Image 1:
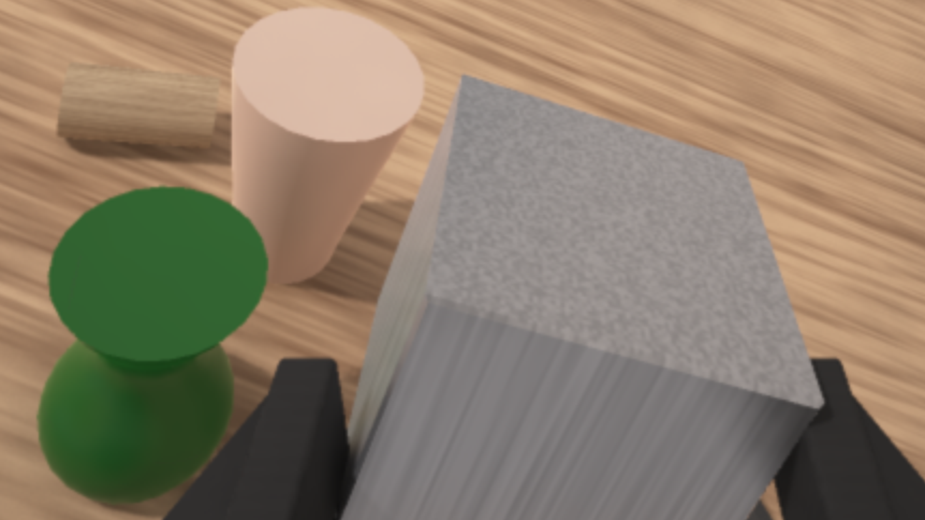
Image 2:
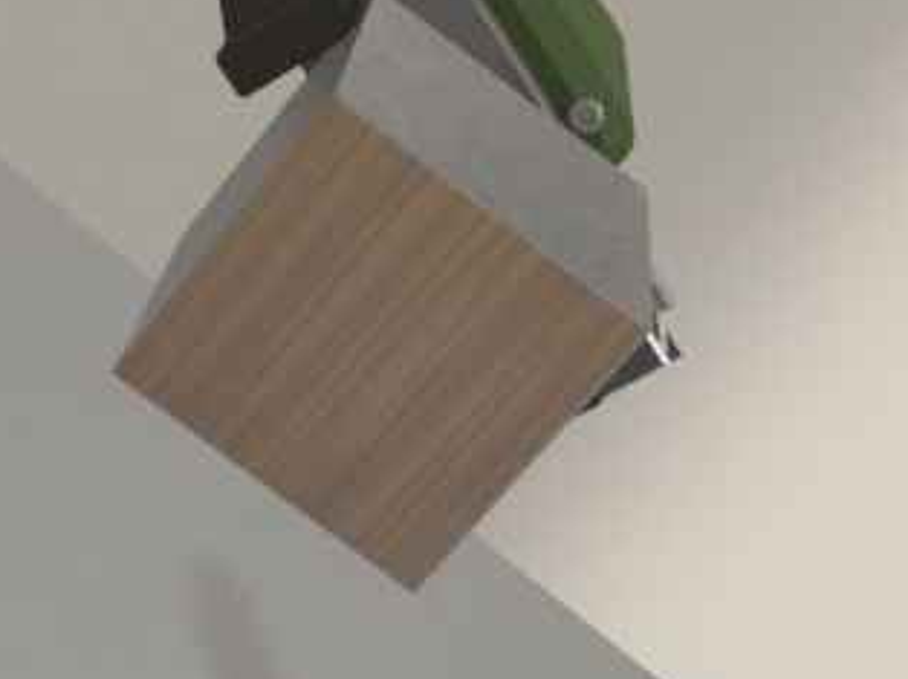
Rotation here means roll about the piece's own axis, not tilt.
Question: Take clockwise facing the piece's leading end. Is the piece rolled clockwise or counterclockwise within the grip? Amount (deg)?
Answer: 20 degrees counterclockwise
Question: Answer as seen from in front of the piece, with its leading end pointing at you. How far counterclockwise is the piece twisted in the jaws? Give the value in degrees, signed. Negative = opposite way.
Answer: 20
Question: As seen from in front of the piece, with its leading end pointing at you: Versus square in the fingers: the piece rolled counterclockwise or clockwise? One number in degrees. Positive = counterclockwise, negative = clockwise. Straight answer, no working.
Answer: 20
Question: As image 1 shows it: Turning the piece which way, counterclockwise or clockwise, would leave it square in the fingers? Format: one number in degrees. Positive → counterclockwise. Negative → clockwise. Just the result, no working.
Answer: 20
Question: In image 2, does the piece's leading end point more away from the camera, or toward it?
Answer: toward
